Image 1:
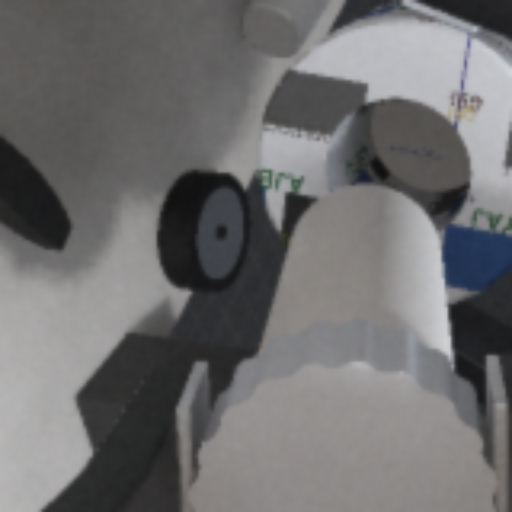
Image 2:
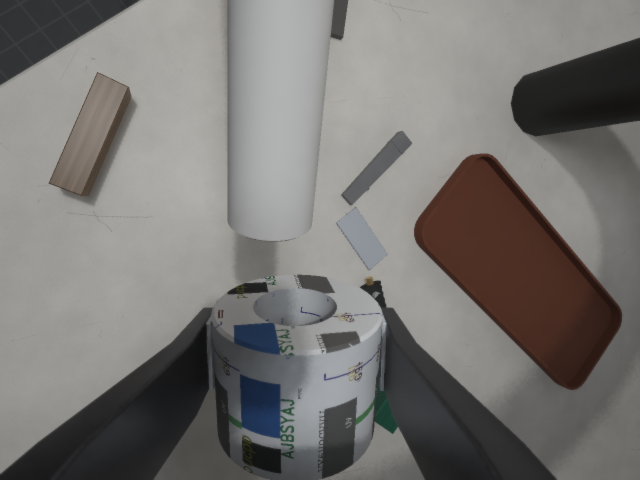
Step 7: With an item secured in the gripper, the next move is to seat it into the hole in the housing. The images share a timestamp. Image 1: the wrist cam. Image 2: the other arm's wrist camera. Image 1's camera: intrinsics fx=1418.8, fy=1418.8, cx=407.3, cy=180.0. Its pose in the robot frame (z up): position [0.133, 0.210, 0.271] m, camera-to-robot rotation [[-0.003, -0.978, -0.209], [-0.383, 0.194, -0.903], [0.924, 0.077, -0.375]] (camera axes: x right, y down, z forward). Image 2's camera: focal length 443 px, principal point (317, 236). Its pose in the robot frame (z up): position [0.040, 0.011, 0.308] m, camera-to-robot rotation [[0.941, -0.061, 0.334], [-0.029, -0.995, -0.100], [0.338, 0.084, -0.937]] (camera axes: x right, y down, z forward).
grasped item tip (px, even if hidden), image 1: (365, 256)
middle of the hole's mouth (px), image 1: (397, 171)
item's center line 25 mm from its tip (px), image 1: (361, 302)
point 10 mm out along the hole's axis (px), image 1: (387, 183)
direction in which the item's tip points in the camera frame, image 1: [-0.01, -0.22, 0.98]
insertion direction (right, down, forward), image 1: [0.18, -0.23, 0.96]
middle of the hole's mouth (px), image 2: (295, 305)
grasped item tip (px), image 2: (270, 223)
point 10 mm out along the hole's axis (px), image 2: (295, 277)
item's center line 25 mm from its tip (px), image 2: (274, 143)
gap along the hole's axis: 28.6 mm
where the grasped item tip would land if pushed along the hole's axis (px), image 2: (270, 308)
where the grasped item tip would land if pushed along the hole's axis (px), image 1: (397, 214)

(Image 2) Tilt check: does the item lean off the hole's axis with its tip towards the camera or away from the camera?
away

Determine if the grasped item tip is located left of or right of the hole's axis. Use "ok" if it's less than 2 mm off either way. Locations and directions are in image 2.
left

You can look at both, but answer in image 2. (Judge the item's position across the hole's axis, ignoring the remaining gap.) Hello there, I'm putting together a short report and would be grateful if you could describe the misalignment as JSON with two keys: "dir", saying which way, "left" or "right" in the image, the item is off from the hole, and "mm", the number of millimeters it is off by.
{"dir": "left", "mm": 8.0}

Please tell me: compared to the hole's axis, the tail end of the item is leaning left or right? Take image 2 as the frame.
right

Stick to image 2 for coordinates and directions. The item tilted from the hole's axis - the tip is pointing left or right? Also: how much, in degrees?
3.3 degrees left

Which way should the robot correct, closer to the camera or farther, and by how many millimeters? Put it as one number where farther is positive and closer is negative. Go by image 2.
+2.1 mm

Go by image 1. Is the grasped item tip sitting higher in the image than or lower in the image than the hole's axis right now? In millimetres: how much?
8.2 mm lower

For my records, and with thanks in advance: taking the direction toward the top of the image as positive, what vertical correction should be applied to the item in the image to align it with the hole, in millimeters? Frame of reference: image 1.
+8.2 mm

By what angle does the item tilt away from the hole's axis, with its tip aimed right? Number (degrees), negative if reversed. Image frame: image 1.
-10.7
